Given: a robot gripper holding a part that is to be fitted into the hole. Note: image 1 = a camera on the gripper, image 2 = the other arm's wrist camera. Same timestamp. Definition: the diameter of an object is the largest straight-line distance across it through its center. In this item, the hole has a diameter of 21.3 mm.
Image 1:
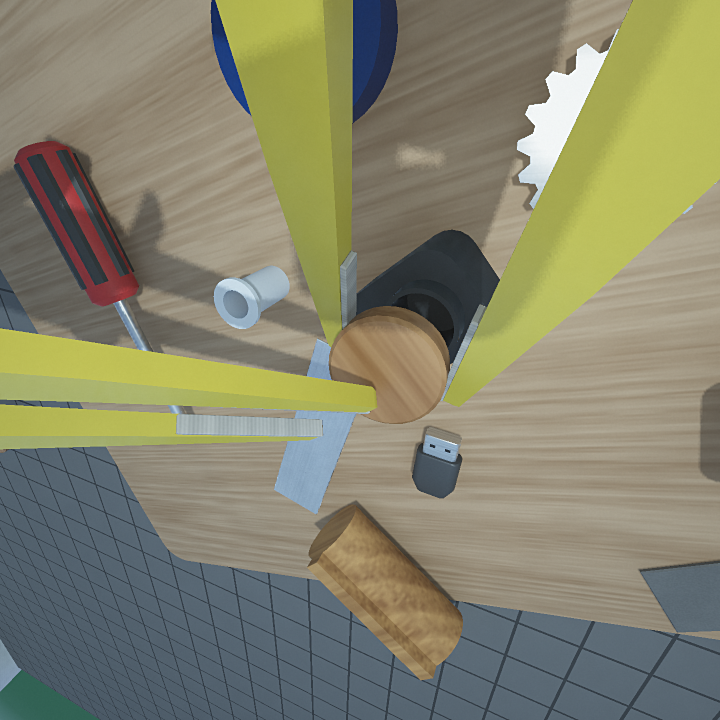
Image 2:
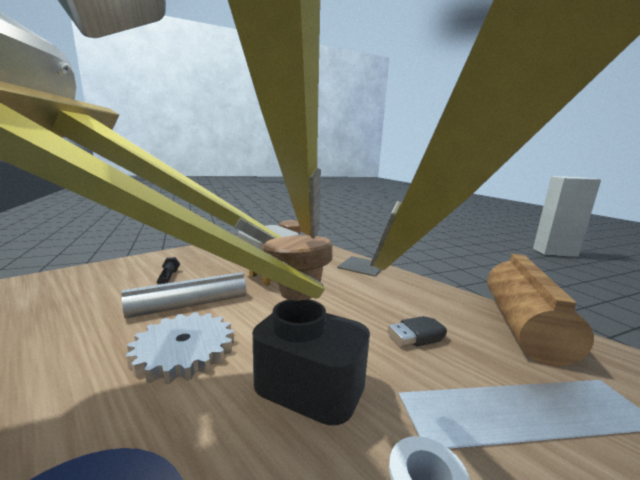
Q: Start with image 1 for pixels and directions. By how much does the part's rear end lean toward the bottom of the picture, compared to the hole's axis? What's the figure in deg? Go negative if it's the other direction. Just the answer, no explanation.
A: -2

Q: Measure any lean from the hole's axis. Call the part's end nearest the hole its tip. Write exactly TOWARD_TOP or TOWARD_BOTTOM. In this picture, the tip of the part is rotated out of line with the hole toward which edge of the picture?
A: TOWARD_BOTTOM

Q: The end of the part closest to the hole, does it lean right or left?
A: It leans left.

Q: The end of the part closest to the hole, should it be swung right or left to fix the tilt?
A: It should be swung right.

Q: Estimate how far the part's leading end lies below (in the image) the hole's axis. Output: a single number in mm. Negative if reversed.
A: -0.5
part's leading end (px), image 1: x=404, y=337
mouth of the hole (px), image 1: x=418, y=327
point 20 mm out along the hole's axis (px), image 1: x=397, y=355
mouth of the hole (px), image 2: x=299, y=310
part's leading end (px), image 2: x=300, y=292
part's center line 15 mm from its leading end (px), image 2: x=298, y=259
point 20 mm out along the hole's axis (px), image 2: x=300, y=269
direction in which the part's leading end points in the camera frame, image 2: [0.03, 0.98, 0.21]
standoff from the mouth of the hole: 9.7 mm
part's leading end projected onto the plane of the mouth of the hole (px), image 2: x=299, y=312
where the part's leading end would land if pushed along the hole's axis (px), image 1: x=414, y=324

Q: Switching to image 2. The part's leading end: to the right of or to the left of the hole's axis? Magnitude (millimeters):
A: right, 0.1 mm
